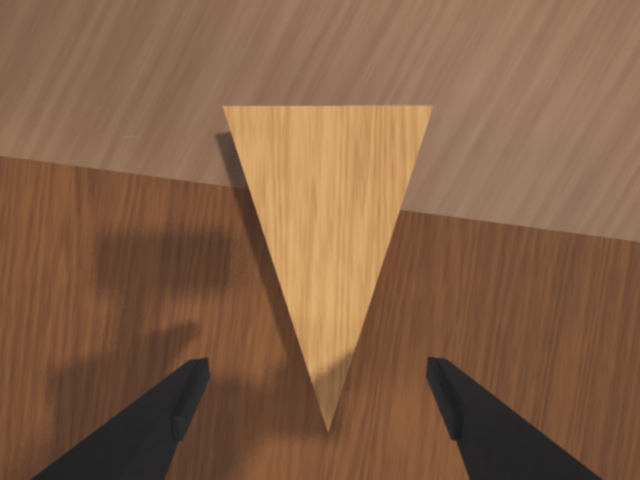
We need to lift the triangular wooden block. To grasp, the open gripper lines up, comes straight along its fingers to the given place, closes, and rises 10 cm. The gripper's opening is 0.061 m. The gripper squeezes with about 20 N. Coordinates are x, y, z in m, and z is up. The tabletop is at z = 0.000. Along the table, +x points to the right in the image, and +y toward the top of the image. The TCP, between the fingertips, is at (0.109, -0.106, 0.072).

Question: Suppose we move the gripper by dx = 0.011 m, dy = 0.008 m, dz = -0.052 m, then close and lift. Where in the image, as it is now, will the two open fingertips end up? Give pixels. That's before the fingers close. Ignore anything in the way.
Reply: (271, 303) and (420, 302)

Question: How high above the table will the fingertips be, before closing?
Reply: 0.021 m

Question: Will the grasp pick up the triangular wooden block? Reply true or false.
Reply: true

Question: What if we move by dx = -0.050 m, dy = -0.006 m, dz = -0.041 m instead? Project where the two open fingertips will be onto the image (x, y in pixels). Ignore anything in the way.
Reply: (112, 344) and (269, 344)
